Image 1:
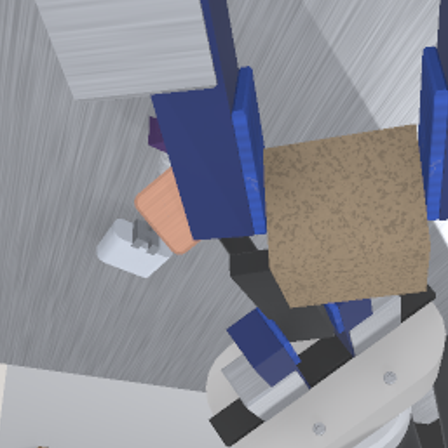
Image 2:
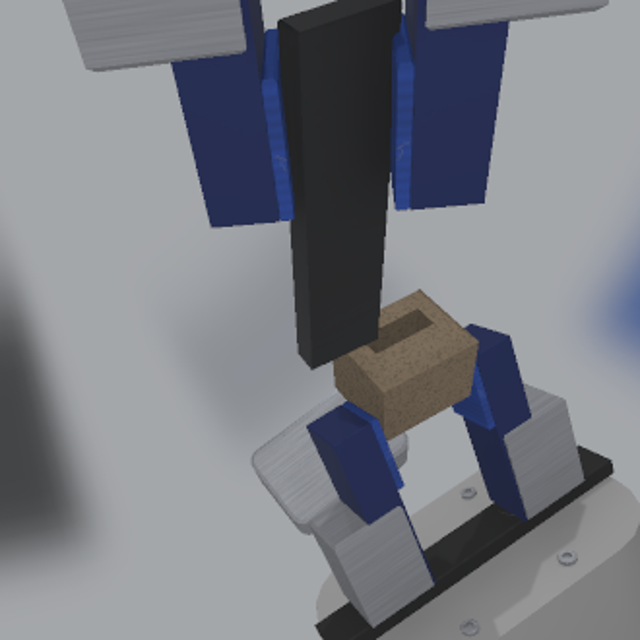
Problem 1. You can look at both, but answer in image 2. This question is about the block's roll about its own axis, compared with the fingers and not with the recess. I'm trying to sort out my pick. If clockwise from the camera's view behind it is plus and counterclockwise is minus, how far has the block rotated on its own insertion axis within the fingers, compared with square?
-31°

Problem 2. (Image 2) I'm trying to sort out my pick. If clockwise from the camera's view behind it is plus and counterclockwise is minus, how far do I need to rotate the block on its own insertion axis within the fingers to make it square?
31°

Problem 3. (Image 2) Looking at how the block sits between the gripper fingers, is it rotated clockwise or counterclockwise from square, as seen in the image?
Counterclockwise

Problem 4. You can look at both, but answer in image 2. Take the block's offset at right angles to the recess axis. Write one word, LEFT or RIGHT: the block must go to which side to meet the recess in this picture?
RIGHT

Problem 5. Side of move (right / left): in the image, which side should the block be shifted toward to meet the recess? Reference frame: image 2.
Right

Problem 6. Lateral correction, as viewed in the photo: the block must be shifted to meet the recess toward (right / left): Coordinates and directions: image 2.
Right

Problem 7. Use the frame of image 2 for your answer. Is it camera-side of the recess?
Yes.

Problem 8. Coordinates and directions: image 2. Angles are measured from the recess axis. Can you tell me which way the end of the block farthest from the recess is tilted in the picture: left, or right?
Right
